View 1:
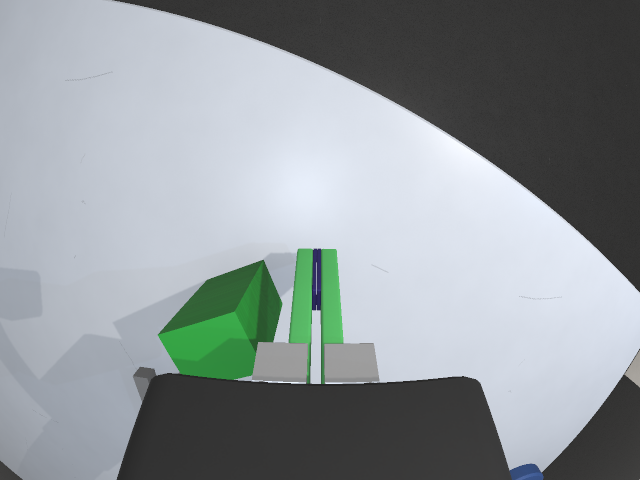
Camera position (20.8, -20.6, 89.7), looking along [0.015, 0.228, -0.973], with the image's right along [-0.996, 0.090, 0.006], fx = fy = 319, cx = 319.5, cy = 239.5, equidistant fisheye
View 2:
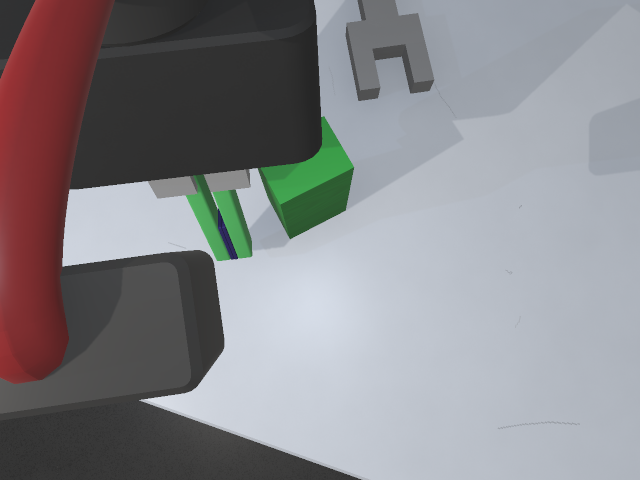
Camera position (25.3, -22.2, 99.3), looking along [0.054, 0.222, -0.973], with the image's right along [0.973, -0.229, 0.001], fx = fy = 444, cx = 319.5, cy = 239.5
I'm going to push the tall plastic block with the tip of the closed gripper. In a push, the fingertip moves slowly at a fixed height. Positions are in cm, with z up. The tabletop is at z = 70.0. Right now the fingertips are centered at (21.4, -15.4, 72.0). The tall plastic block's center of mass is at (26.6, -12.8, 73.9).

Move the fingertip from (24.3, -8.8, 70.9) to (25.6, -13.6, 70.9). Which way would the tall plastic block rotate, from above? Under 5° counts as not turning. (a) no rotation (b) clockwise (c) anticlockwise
c
